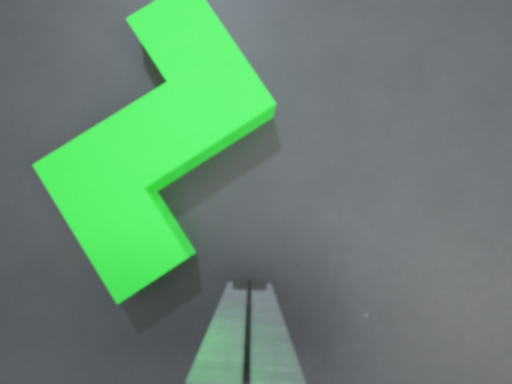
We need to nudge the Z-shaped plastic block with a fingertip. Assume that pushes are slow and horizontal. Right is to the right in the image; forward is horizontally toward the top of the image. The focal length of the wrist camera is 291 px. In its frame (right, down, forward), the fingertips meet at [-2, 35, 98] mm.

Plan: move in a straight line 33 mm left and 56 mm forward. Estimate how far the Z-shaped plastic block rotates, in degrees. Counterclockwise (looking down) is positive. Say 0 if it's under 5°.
0

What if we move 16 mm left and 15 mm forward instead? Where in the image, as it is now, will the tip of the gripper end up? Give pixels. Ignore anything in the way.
[201, 250]

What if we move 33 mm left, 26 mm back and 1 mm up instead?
[147, 378]
